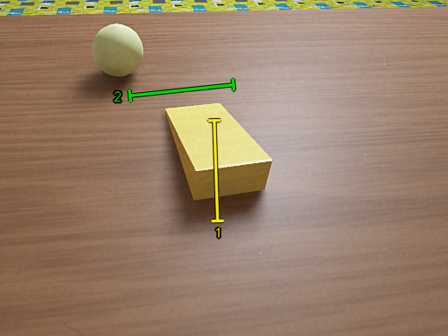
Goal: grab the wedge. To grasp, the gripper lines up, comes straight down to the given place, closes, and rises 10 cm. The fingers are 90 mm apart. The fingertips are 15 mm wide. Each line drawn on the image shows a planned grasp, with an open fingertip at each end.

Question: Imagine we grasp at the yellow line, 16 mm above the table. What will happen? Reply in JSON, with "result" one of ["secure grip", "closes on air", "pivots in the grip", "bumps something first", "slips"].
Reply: {"result": "slips"}
